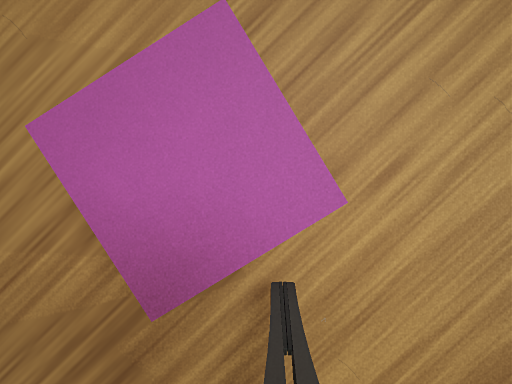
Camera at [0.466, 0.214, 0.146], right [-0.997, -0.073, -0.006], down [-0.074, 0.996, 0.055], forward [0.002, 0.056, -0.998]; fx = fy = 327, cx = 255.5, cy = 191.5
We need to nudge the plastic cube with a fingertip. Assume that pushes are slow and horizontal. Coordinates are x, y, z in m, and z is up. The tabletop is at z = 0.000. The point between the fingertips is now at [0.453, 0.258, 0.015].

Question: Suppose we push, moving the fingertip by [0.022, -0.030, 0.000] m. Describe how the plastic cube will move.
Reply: It slides along with almost no turn.
